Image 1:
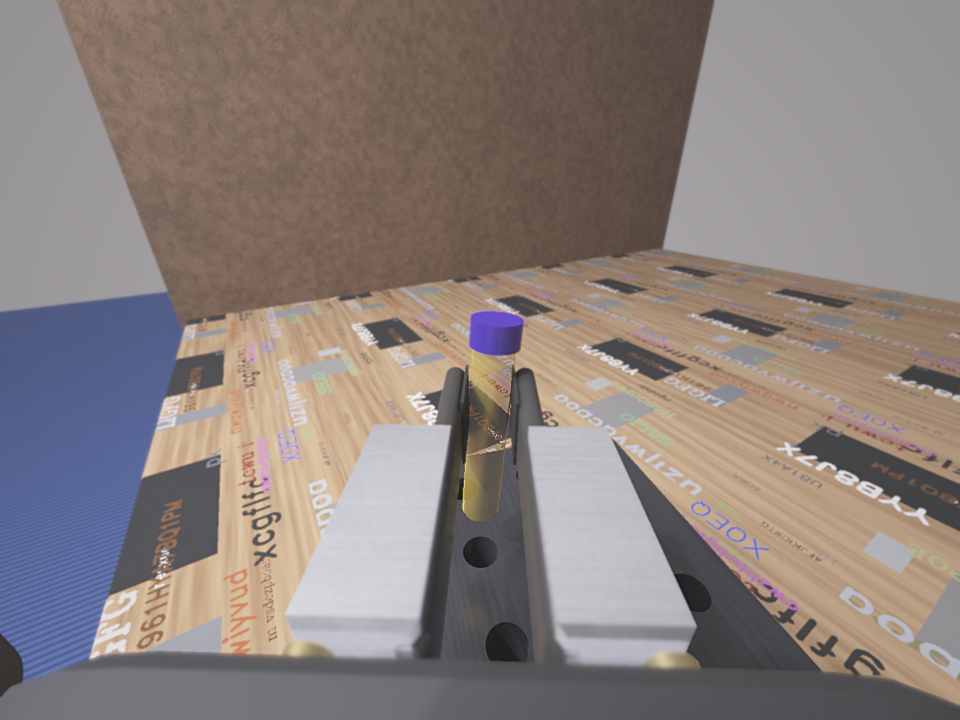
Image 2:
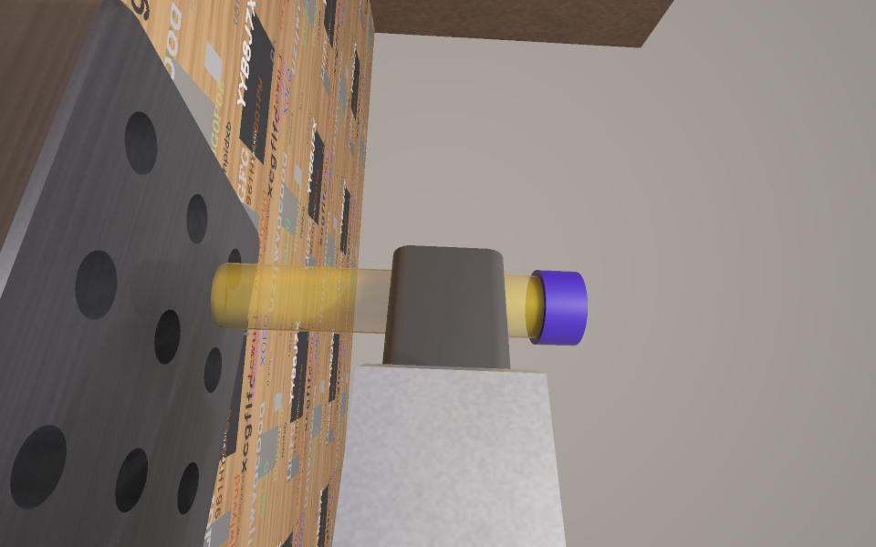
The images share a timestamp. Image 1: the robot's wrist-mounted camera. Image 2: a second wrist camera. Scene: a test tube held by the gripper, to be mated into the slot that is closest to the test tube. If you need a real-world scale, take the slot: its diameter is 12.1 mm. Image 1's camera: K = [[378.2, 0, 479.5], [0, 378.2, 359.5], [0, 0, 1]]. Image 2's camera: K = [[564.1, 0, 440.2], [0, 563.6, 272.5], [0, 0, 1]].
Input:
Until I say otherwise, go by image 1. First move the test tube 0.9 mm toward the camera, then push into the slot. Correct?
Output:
Not yet. That move goes the wrong way. Tilt the test tube's tail end 4 degrees left and 4 degrees toward the camera, pivoting on its tip. Move the test tube 0.9 mm away from the camera. Then slide it straight in.
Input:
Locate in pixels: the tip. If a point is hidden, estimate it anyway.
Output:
(480, 509)
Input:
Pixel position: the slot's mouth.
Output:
(480, 551)
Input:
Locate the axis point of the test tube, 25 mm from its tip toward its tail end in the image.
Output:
(486, 443)
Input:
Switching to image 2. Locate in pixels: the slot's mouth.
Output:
(97, 285)
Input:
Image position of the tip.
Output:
(219, 295)
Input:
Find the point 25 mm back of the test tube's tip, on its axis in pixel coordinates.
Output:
(366, 300)
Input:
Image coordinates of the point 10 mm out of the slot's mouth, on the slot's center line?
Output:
(155, 288)
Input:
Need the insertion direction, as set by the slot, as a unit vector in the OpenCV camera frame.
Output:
[-1.00, -0.05, -0.01]
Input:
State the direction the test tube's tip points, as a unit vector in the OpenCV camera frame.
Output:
[-0.99, -0.04, -0.11]
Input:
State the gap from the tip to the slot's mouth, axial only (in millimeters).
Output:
21.2
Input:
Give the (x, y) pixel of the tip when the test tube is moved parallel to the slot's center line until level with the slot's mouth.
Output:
(95, 288)
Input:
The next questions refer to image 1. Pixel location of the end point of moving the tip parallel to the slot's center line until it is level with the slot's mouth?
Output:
(480, 553)
